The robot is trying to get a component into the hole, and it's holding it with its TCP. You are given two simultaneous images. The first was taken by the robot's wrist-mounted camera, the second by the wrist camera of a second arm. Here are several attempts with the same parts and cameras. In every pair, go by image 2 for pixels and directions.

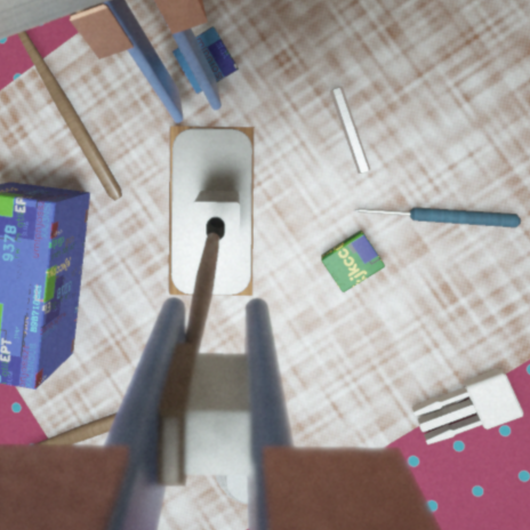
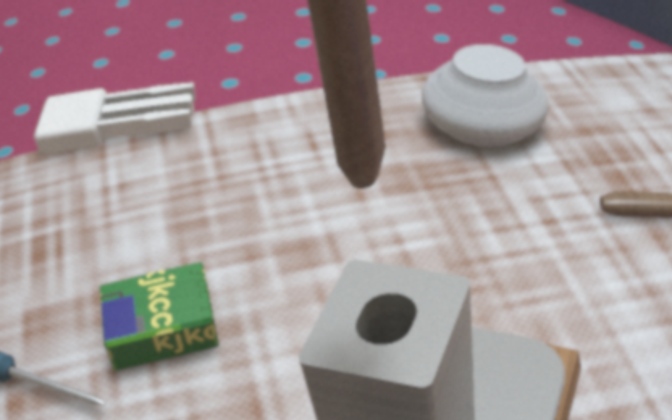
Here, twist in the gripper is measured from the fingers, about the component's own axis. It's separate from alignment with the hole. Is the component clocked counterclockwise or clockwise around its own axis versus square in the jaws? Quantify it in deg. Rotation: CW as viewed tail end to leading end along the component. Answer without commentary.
0°
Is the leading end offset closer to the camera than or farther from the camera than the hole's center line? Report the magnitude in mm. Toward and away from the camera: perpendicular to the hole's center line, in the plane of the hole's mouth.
0.0 mm
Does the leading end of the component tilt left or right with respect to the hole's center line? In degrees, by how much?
0°
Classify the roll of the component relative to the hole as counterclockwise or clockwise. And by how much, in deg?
0°
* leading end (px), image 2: (364, 178)
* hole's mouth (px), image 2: (386, 318)
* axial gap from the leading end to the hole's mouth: 27.5 mm

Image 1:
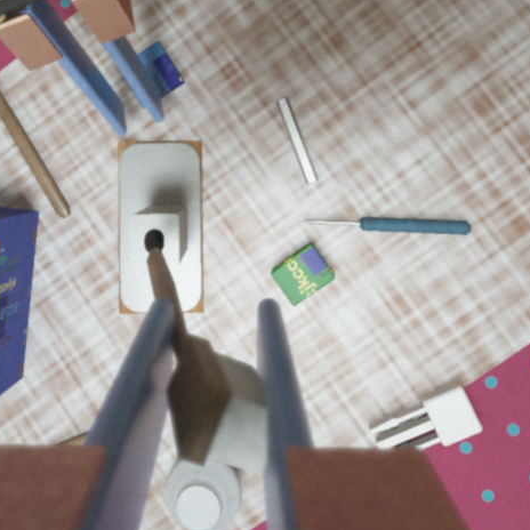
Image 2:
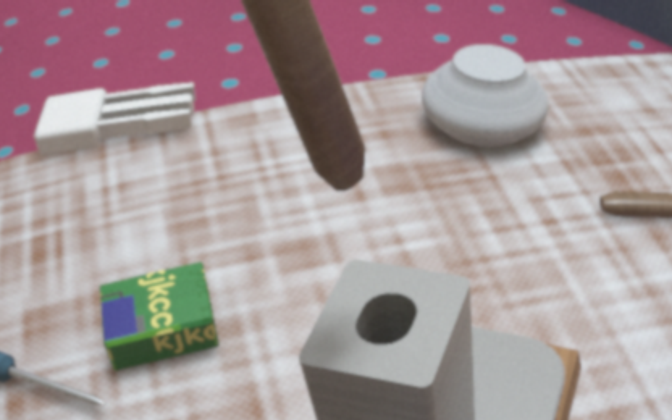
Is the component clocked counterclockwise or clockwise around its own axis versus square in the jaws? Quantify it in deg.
clockwise, 22°
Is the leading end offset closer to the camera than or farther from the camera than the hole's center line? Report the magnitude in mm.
farther, 3.6 mm
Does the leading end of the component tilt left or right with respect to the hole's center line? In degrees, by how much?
right, 10°
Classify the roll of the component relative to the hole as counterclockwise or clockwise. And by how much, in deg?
clockwise, 24°
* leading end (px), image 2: (348, 181)
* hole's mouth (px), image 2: (386, 318)
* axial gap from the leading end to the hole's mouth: 24.7 mm

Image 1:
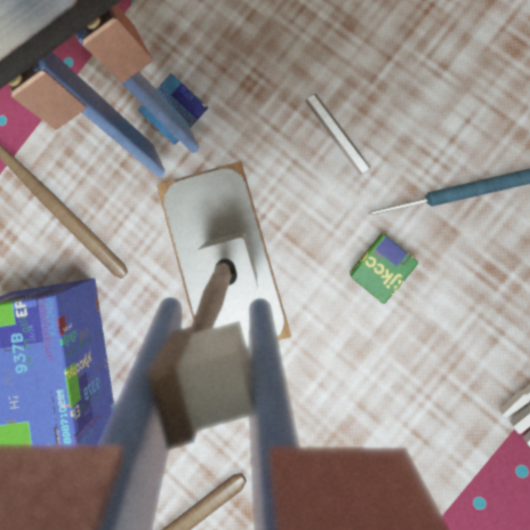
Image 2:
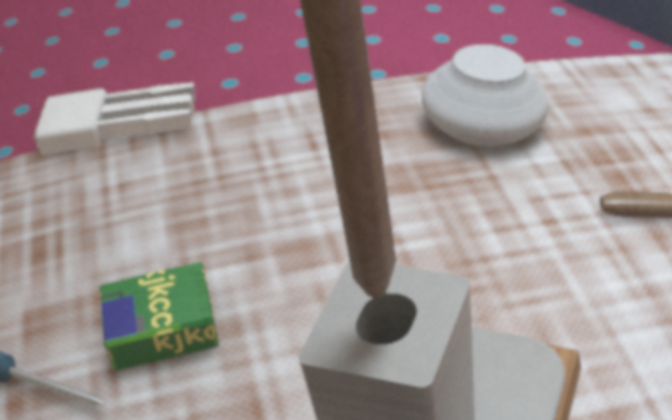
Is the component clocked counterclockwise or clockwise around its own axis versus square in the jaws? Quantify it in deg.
counterclockwise, 17°
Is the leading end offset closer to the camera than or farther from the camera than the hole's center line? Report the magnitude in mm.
closer, 1.5 mm
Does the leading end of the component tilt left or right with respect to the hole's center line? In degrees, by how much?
0°
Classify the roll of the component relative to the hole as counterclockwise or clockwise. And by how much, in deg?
0°
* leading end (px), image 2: (377, 286)
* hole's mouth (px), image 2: (386, 318)
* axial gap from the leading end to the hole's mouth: 8.6 mm

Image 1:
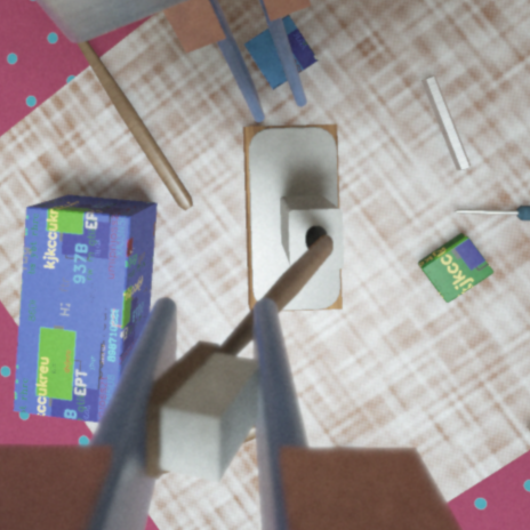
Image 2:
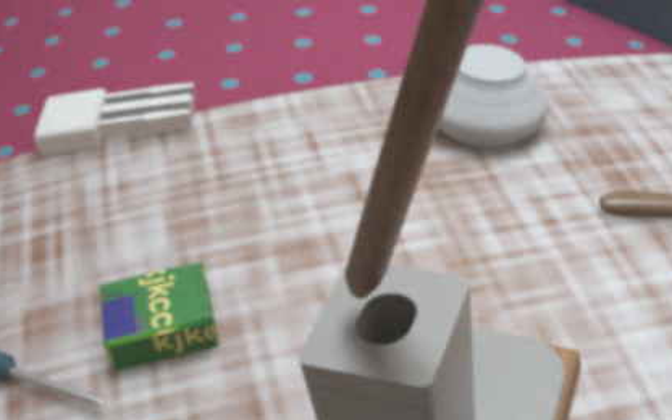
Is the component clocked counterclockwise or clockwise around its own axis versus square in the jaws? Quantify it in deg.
0°
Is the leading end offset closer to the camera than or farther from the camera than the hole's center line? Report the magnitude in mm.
farther, 2.0 mm
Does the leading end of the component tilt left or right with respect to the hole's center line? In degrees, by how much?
left, 17°
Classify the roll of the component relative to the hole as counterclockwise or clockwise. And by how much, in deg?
clockwise, 2°
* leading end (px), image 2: (361, 286)
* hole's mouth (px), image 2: (386, 318)
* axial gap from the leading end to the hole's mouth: 5.7 mm

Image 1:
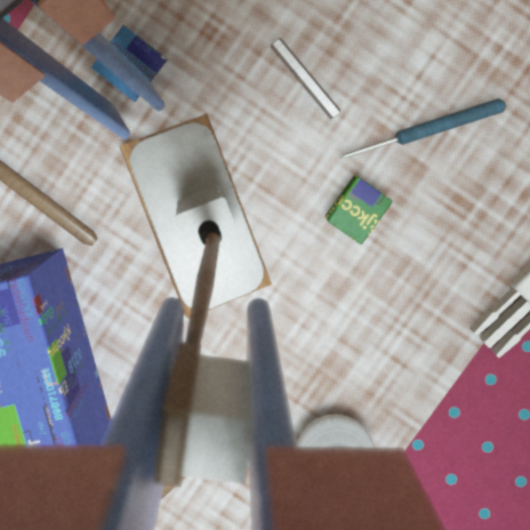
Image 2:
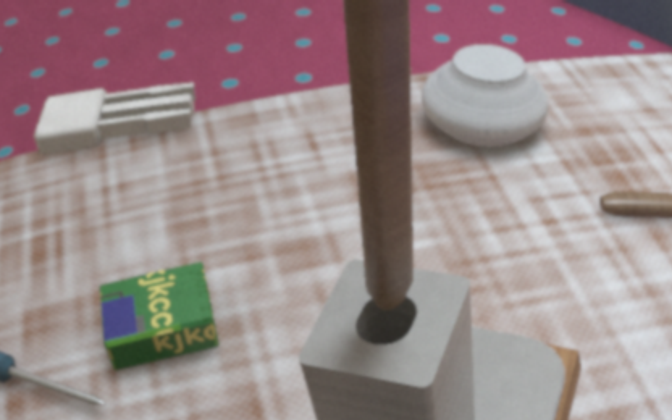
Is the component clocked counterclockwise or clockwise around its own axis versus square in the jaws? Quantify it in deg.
clockwise, 7°
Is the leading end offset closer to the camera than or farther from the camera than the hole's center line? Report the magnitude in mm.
farther, 2.8 mm
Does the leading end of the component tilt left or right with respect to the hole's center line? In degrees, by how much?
left, 4°
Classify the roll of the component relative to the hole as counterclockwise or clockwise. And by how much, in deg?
clockwise, 28°
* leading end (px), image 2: (390, 299)
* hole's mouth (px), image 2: (386, 318)
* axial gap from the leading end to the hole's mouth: 1.2 mm

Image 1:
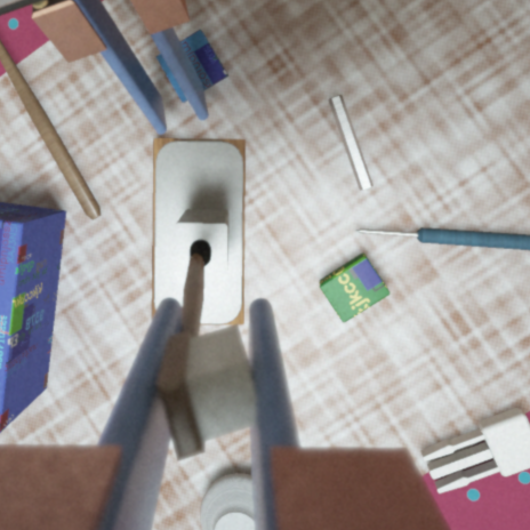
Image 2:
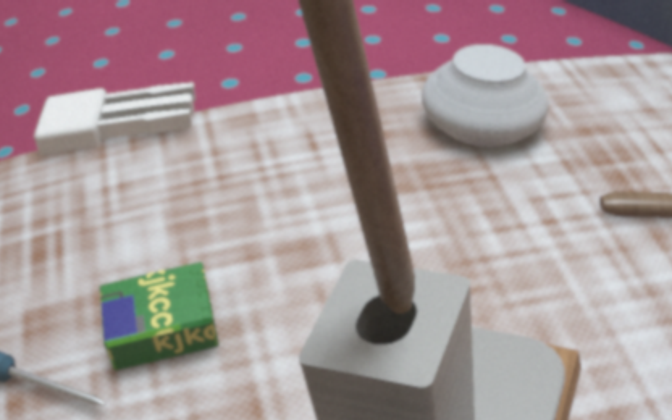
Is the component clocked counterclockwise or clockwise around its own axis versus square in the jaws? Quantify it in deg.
counterclockwise, 17°
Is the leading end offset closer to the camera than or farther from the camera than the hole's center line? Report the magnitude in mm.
farther, 2.8 mm
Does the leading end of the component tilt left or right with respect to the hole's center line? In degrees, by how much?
right, 4°
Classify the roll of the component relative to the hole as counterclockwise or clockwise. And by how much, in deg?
counterclockwise, 17°
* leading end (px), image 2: (401, 301)
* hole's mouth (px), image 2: (386, 318)
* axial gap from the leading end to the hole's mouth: 0.3 mm
